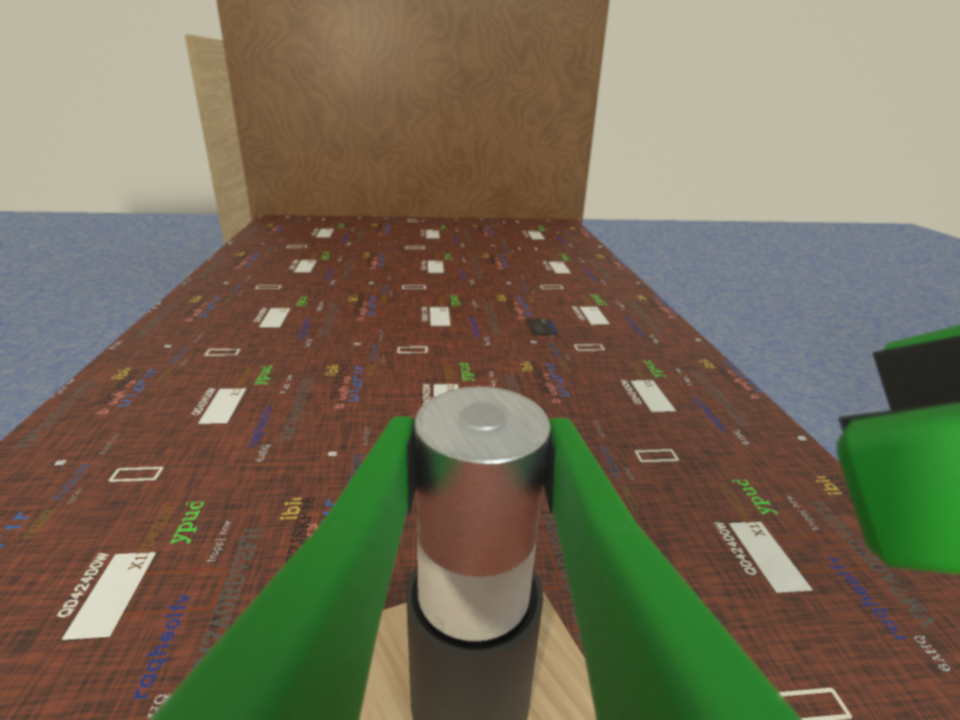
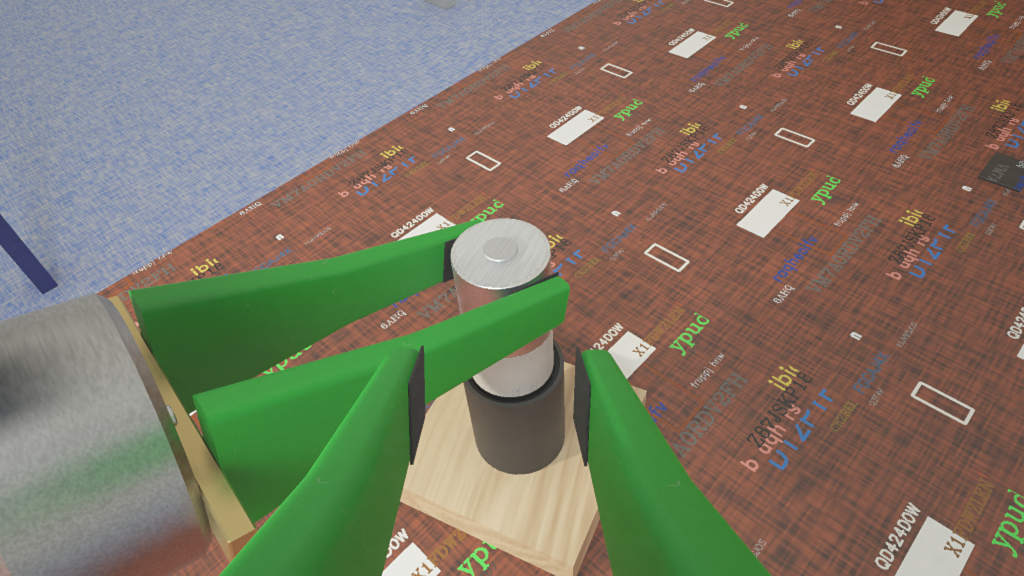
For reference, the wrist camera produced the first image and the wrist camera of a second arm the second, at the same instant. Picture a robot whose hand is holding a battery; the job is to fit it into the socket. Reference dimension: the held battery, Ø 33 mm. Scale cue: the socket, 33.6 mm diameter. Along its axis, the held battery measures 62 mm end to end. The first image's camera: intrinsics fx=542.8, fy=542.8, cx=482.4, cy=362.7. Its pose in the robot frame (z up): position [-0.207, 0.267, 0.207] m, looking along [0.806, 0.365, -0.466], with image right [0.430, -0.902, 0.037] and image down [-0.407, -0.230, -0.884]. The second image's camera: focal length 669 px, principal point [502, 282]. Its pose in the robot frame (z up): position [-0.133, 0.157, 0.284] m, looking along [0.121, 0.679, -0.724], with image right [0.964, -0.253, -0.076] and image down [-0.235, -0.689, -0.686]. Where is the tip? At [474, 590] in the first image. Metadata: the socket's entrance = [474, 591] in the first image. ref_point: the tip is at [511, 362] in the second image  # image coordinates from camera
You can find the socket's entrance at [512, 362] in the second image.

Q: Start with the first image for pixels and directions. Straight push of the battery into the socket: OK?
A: Yes. It's lined up and straight, so slide it straight in.
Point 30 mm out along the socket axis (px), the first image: [478, 515]
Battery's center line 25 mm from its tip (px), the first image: [477, 528]
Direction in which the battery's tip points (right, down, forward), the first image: [-0.04, 0.88, 0.46]
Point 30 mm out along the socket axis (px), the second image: [506, 313]
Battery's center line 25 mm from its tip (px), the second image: [507, 321]
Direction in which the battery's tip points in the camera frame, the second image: [0.07, 0.68, 0.73]
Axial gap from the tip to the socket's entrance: 0.0002 m
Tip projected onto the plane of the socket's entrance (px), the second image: [511, 362]
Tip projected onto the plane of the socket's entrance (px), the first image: [474, 591]

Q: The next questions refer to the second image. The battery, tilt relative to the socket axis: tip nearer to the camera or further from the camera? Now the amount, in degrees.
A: 0 degrees
